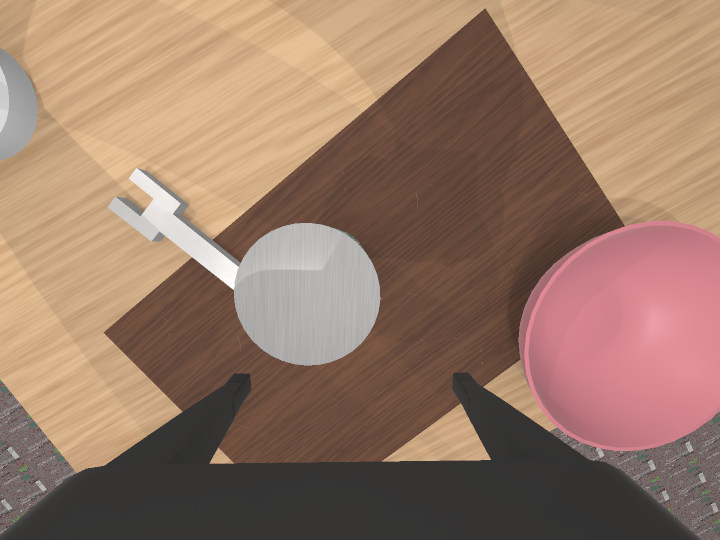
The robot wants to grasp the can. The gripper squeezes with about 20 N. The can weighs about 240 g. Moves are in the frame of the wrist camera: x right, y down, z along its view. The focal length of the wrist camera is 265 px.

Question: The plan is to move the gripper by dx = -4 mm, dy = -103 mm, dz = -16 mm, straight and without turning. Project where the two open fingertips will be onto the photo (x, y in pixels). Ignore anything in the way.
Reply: [223, 134] and [455, 138]

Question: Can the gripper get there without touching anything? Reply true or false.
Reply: true

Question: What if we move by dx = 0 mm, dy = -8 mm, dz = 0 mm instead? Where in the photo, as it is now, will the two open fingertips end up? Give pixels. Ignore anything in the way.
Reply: [251, 365] and [452, 364]

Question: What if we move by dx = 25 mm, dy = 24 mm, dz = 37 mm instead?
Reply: [319, 397] and [472, 396]

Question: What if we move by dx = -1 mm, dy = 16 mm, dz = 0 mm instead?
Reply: [248, 418] and [449, 417]

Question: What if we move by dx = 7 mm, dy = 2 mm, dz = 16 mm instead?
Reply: [277, 373] and [454, 372]

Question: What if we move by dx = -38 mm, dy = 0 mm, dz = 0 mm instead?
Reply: [165, 382] and [368, 381]

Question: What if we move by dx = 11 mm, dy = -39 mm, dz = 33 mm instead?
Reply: [294, 290] and [451, 290]

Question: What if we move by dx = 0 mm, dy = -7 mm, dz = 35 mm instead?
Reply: [276, 344] and [431, 344]

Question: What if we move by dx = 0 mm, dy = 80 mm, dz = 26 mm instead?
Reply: [270, 506] and [435, 504]
